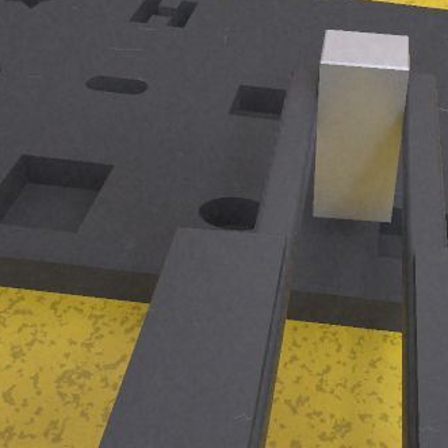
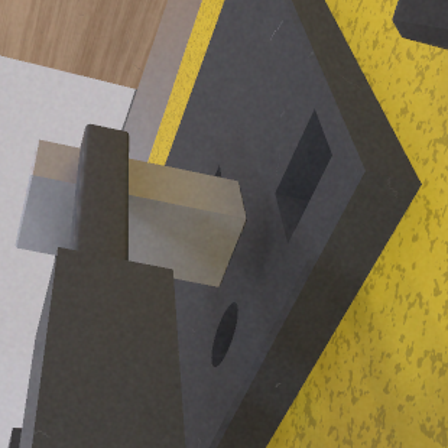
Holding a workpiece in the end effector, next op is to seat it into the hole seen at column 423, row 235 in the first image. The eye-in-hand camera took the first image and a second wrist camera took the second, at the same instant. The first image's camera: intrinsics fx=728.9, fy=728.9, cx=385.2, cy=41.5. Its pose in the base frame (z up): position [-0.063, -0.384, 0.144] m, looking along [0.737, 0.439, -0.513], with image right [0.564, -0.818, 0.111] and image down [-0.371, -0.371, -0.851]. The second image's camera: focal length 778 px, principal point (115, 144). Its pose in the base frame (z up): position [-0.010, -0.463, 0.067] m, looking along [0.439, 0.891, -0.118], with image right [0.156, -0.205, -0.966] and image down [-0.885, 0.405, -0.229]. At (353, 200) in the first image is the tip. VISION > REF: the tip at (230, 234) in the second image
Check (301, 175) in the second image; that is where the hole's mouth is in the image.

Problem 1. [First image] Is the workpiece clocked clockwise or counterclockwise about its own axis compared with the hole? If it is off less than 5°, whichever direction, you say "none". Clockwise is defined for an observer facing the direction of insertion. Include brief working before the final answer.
Across its tip, its midline runs from (317, 198) to (389, 203)
Matched to the hole, that would run from (317, 197) to (389, 204)
So it's rolled about 2° counterclockwise
So: none
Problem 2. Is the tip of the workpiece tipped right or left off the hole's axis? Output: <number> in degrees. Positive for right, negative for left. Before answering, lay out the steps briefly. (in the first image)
Tip at (353, 200)
30 mm back along its center line: (361, 100)
If it were straight, that would be at (365, 100)
The difference has a component of 3.5 px left
At about 4.53 px/mm, that's 3.5 / 4.53 = 0.8 mm
Its back end leans asin(0.8 / 30) = 2° that way, so its tip points right
So: +2
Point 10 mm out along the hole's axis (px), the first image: (428, 205)
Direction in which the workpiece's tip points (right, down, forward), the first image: [-0.08, 0.85, 0.52]
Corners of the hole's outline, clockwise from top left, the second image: (314, 108), (332, 155), (287, 244), (275, 193)
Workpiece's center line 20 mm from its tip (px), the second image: (138, 215)
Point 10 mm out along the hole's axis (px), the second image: (253, 164)
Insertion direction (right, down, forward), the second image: [0.97, 0.23, 0.12]
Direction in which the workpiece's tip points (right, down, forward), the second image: [0.97, 0.21, 0.11]
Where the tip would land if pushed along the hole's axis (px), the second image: (268, 242)
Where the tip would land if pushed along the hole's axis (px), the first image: (350, 226)
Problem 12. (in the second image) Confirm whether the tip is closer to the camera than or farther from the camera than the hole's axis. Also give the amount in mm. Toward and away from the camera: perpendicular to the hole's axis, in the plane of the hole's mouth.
10.3 mm farther
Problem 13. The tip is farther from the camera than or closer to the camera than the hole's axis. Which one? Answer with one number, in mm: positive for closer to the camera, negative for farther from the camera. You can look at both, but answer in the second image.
-10.3
